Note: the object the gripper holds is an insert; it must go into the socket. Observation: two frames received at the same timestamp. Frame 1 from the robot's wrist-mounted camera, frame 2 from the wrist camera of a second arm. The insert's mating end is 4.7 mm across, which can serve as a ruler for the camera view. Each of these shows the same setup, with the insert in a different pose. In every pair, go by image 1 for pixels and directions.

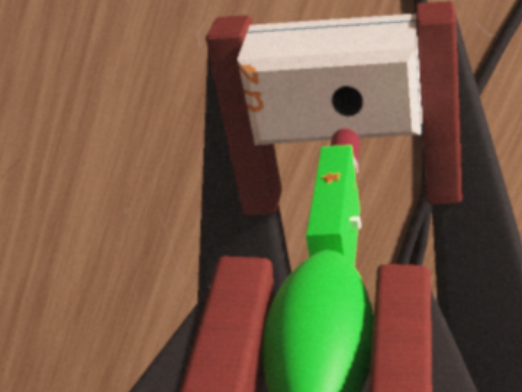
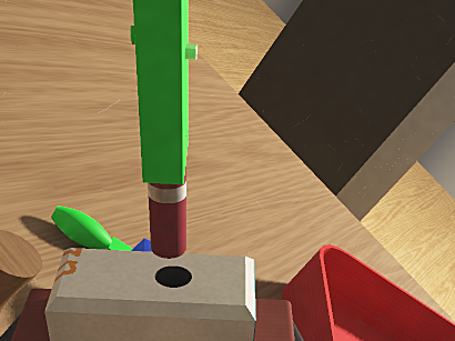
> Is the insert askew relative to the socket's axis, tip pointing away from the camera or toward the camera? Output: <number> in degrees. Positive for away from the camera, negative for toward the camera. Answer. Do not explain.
0
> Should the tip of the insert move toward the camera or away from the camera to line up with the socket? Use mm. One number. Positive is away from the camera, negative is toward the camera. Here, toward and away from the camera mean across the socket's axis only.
-3.5

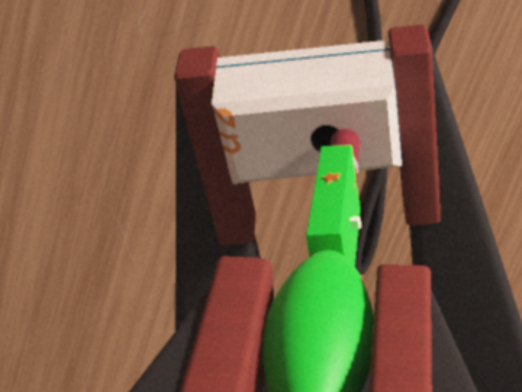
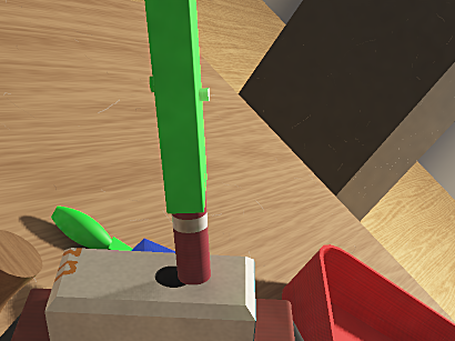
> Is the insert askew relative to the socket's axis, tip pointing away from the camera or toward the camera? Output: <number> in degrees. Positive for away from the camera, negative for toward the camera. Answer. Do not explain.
4
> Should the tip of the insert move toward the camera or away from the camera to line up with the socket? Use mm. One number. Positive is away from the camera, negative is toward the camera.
-0.2

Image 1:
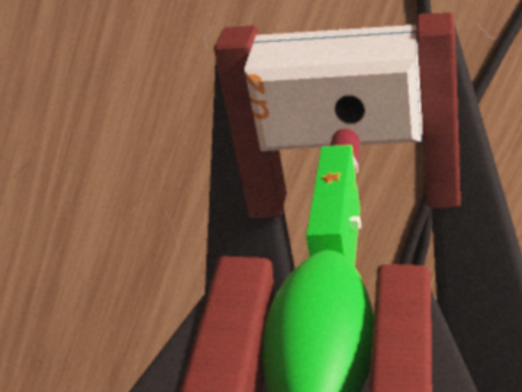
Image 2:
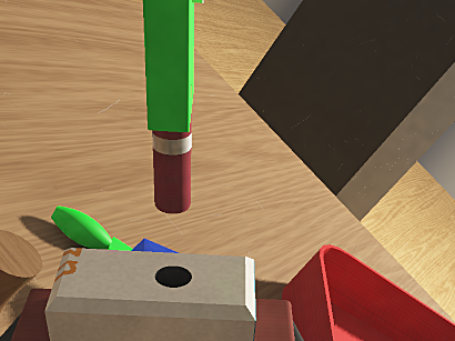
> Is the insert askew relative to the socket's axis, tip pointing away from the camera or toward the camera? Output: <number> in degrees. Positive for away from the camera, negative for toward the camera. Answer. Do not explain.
0
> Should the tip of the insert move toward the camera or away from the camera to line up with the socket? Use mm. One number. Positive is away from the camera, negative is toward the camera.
0.0

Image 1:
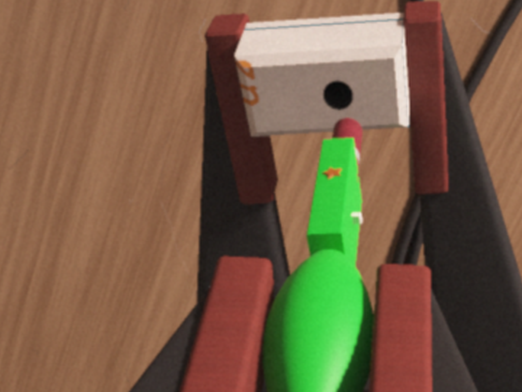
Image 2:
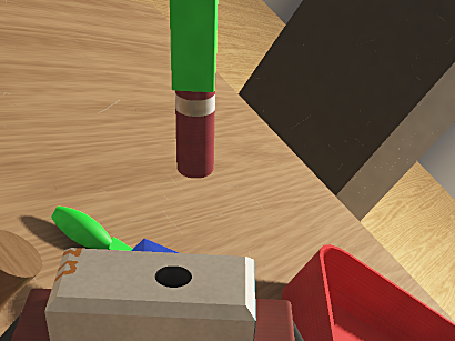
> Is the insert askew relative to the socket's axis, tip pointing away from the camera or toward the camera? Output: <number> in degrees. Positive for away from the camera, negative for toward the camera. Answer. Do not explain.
-3
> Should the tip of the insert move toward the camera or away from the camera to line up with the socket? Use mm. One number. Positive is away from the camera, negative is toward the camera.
1.9

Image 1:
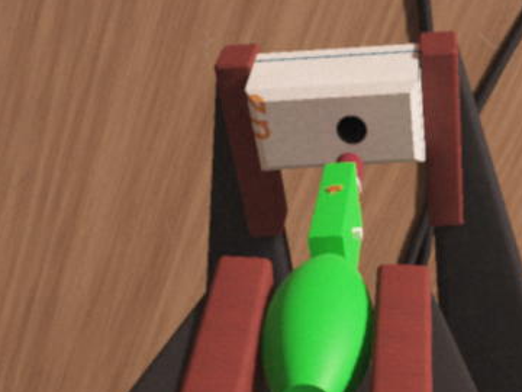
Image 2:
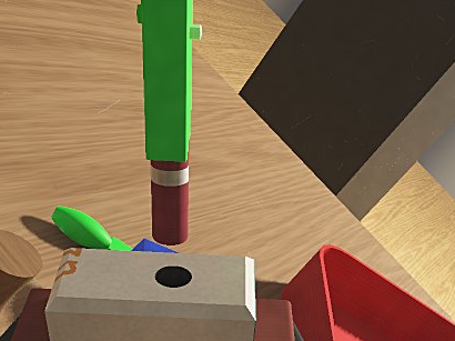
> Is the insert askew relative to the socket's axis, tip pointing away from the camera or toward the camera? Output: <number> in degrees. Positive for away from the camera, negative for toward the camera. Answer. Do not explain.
6
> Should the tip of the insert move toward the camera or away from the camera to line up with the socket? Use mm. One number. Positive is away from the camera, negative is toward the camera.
-2.3

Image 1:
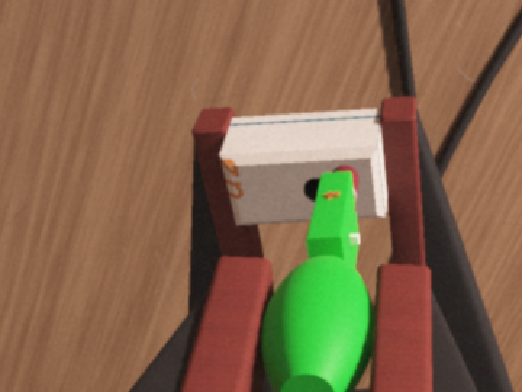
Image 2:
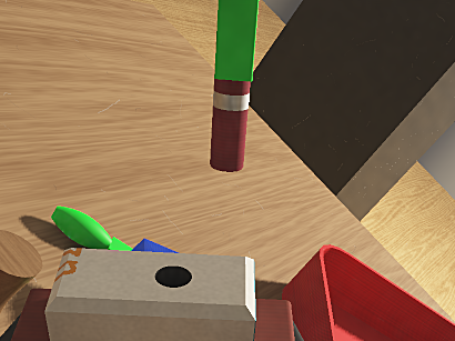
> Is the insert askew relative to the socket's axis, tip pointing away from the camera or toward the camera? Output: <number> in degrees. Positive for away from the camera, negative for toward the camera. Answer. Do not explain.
9
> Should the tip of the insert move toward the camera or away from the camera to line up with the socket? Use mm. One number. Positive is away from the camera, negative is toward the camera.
10.5
